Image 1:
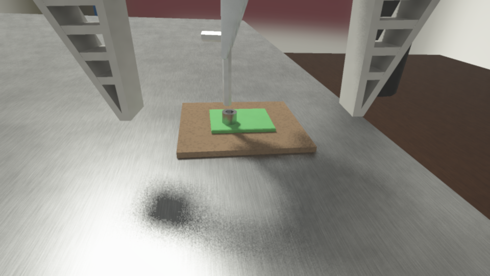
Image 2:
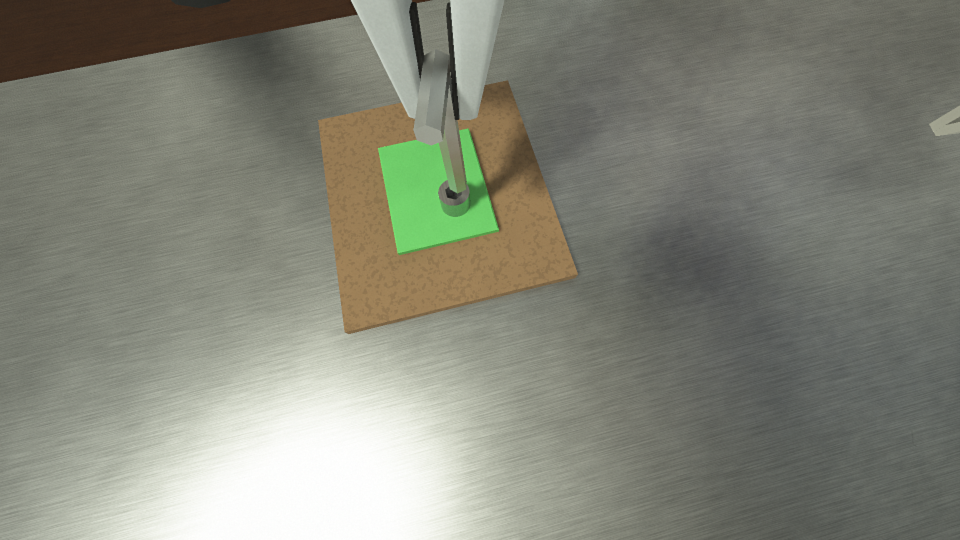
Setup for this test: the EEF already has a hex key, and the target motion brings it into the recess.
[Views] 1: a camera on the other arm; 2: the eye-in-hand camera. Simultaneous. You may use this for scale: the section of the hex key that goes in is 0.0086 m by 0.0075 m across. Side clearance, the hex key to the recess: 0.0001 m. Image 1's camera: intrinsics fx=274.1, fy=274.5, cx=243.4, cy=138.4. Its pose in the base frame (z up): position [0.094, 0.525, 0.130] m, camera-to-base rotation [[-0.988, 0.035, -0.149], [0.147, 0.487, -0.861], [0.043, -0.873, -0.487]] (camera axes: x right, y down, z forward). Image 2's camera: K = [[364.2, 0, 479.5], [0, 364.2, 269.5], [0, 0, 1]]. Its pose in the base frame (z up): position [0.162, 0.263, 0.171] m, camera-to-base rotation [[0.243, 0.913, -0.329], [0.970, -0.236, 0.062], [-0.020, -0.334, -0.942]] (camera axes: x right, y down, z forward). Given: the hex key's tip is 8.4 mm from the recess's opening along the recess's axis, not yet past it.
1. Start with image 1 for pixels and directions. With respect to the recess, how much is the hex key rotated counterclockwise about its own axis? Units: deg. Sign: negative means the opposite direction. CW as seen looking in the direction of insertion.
-18

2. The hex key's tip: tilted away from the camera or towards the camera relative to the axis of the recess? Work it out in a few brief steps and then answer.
If it were straight, the hex key would be seen about 68° from end-on
It's seen about 70° from end-on
Its top leans 70 - 68 = 2° away from the camera, so its tip points towards the camera
Answer: towards

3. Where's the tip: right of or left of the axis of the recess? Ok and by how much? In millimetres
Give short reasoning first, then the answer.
Tip at [227, 104], recess at [229, 111]
Gap along the axis ≈ 8.4 mm
Pushed straight in, it lands at [227, 112]
Its miss has a component of 2.3 px left
Scale that way ≈ 0.99 px/mm
Offset = 2.3 / 0.99 = 2.3 mm
Answer: 2.3 mm left

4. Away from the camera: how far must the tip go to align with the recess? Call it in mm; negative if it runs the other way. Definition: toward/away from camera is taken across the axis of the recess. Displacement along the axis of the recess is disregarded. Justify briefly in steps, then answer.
Image 1: tip at [227, 104], recess at [229, 111]
Image 2: tip at [458, 185], recess at [453, 191]
Let g be the gap along the axis, d the offset away from image 1's camera, and s the offset to the right in image 1
s ≈ -2.3 mm
In image 1 it looks 6.6 mm out along the axis: 0.92 g + 0.4 d = 6.6
In image 2 it looks 2.6 mm across the axis (right is positive): -1.0 d + 0.03 s = 2.6
Solving: g = 8.3 mm, d = -2.7 mm
Answer: 2.7
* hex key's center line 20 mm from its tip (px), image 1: [227, 85]
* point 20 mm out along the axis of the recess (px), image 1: [229, 92]
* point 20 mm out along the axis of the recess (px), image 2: [449, 167]
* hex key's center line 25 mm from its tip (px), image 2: [451, 152]
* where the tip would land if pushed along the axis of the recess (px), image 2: [459, 195]

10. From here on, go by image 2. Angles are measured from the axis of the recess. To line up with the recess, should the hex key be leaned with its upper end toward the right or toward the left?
Its upper end should be leaned toward the right.

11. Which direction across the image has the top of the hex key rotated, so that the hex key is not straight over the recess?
Left
